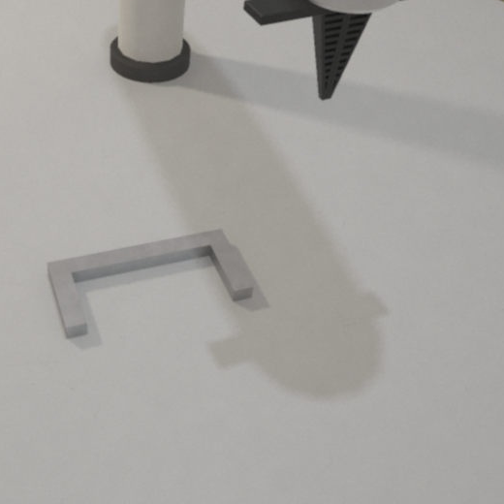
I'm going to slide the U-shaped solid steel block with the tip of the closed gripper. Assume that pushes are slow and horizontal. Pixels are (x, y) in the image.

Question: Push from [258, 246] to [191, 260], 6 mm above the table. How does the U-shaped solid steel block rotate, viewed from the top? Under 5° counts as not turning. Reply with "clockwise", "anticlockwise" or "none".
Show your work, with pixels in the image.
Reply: In the image, it goes mostly left.
The center of mass is at [144, 269].
The push's line passes through the center of mass.
Pushing left, through the center of mass, slides it with almost no turn.
Answer: none
